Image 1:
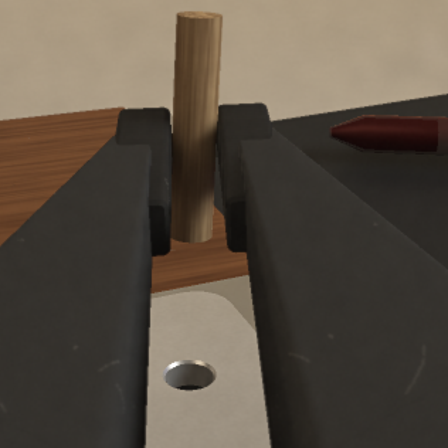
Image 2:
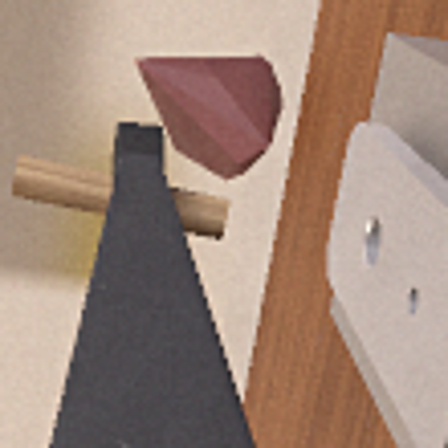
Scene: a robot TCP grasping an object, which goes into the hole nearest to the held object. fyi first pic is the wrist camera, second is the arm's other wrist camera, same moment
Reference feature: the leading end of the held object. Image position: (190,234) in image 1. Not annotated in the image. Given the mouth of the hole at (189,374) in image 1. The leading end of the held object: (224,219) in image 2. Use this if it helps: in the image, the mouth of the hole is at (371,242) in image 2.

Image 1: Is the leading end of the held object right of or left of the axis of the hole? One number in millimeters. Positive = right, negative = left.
0
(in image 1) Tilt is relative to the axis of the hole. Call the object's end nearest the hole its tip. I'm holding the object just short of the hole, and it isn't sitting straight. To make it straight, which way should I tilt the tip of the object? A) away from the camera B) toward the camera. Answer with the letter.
A
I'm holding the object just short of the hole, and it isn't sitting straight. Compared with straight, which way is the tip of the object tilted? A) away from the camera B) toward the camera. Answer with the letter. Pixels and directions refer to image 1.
B
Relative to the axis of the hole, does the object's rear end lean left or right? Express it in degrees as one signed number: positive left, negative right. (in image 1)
-3
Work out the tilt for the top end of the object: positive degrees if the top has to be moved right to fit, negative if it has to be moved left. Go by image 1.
-3°
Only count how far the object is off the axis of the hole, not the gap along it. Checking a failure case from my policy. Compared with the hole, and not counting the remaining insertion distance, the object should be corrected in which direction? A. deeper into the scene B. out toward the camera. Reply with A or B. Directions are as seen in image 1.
B
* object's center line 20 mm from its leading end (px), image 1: (195,105)
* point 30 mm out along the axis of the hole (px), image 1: (187,197)
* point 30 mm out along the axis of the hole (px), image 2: (184,219)
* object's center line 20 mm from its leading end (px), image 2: (100,193)
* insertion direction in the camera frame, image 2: [0.99, 0.13, 0.05]
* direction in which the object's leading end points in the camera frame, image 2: [0.98, 0.21, 0.02]
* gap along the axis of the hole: 24 mm
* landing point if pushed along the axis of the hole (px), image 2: (371,238)
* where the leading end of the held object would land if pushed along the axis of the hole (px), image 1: (191,372)
